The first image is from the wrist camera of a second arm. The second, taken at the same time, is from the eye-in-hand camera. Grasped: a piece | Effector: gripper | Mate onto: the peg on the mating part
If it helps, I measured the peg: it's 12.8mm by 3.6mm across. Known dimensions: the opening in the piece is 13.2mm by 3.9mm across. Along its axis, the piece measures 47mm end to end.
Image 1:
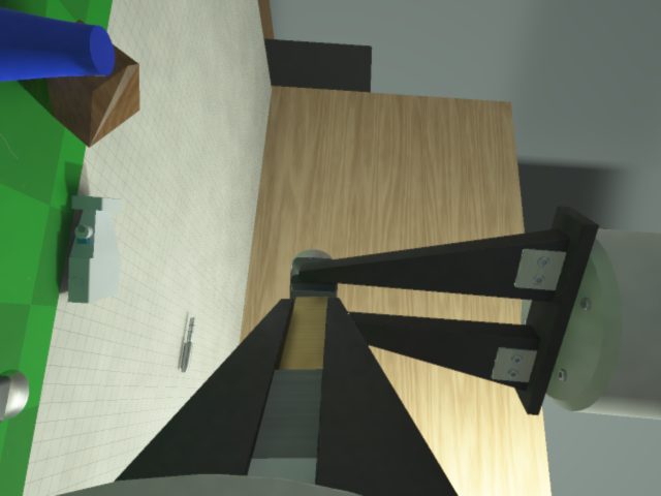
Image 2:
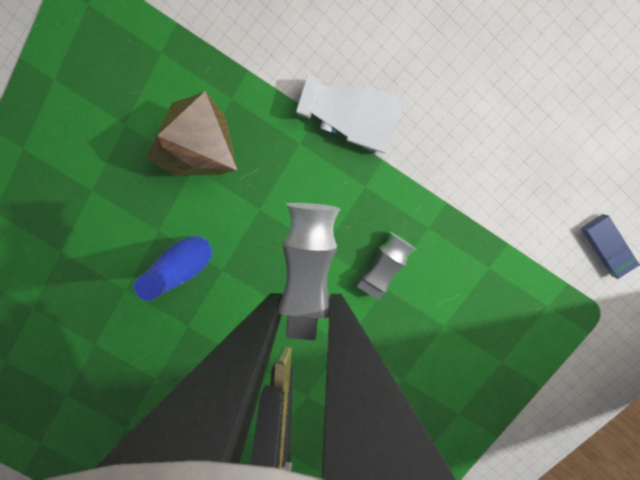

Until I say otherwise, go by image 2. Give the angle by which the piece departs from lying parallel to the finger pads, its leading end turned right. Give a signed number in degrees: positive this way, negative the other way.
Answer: -5
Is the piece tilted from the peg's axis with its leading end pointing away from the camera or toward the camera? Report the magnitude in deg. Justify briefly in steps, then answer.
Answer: If it were straight, the piece would be seen about 64° from end-on
It's seen about 68° from end-on
Its back end leans 68 - 64 = 4° away from the camera, so its leading end points toward the camera
Final answer: 4° toward
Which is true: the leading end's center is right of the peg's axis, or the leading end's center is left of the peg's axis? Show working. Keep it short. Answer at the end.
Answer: Leading end at [302, 329], peg at [284, 353]
Gap along the axis ≈ 11.2 mm
Pushed straight on, it lands at [300, 355]
Its miss has a component of 16.2 px right
Scale that way ≈ 2.59 px/mm
Offset = 16.2 / 2.59 = 6.3 mm
Final answer: right
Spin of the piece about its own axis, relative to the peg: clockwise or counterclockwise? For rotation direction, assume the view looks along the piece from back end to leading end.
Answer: counterclockwise
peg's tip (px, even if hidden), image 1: [312, 300]
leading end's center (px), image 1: [313, 302]
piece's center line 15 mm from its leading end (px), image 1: [313, 289]
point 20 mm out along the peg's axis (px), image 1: [315, 281]
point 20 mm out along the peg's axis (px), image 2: [288, 305]
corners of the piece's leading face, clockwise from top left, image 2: [291, 318], [317, 320], [315, 341], [285, 338]
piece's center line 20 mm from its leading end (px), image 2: [307, 278]
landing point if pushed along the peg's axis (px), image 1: [312, 314]
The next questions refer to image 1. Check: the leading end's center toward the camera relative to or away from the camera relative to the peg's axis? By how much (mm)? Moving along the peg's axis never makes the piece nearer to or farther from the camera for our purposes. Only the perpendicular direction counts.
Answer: 6.2 mm away
